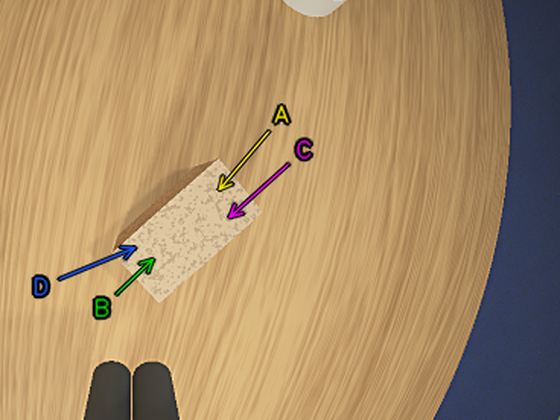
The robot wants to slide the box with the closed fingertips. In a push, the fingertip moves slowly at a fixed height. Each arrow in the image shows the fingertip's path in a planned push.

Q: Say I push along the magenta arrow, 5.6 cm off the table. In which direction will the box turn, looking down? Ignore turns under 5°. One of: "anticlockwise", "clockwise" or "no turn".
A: clockwise
